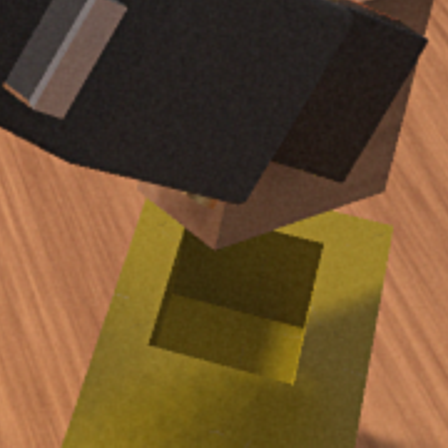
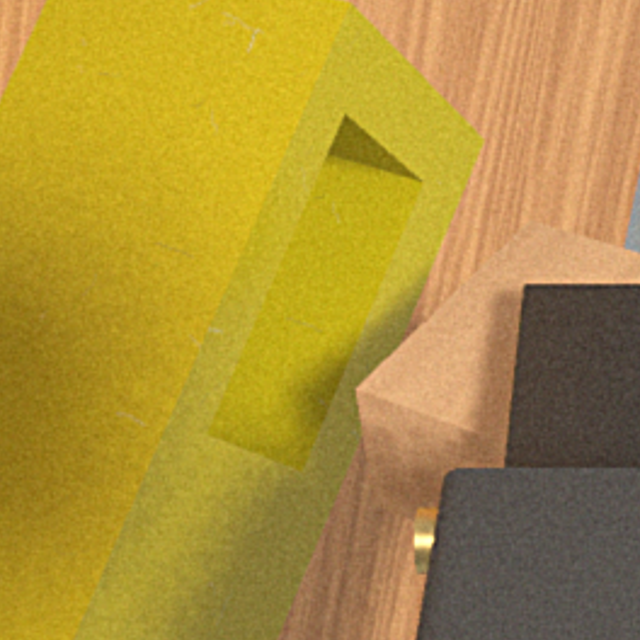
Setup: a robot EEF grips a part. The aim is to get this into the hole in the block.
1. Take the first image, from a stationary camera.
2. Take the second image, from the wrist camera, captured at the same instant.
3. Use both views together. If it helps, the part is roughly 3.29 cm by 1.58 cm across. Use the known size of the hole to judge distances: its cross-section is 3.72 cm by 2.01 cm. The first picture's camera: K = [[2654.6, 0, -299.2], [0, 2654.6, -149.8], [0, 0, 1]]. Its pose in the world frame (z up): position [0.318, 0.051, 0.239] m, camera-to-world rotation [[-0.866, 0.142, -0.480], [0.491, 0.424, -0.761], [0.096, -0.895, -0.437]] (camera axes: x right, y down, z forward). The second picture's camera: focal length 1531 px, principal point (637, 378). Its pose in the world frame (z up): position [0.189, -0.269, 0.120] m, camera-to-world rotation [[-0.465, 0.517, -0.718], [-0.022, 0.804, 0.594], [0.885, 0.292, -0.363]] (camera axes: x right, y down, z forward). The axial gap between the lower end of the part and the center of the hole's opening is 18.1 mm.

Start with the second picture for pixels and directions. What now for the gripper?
Twist the part 38.2° anticlockwise, as seen from its back end. Then push it straight in.
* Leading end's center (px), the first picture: (261, 191)
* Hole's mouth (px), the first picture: (239, 292)
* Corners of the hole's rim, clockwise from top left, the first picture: (190, 209), (324, 243), (293, 384), (148, 345)
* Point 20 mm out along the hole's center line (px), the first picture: (265, 175)
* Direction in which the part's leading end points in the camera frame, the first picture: [-0.10, 0.89, 0.44]
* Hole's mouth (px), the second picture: (322, 299)
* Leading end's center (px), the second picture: (454, 357)
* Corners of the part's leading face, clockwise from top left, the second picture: (355, 388), (529, 219), (535, 331), (373, 504)
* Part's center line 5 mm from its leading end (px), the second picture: (494, 370)
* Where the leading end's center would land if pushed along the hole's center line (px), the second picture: (318, 310)
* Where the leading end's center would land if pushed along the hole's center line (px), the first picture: (237, 297)
